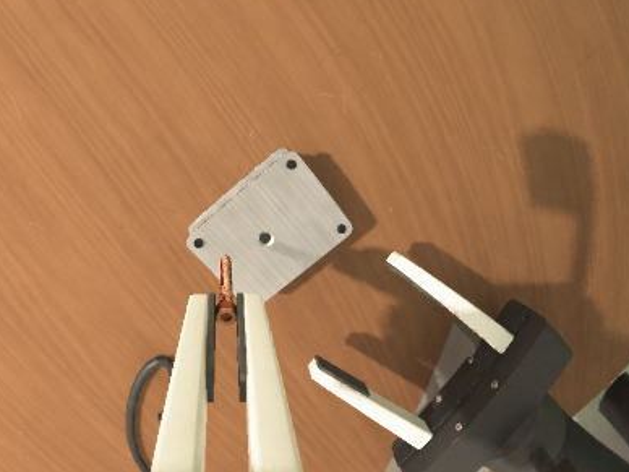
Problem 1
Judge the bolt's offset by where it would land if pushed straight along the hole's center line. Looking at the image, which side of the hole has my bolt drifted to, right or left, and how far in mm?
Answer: Left, 19.7 mm
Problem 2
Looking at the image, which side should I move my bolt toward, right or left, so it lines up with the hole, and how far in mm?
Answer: Right, 19.7 mm
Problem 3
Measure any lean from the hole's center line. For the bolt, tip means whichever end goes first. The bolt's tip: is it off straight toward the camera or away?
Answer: Toward, by 11°.
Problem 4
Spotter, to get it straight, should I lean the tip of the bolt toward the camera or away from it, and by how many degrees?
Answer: Away from the camera, 11°
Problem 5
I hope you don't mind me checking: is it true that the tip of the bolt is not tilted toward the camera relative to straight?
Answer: No
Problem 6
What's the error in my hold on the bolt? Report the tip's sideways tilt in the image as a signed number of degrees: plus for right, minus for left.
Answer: 5°
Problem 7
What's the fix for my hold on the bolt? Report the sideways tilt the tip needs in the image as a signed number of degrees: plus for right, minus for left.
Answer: -5°
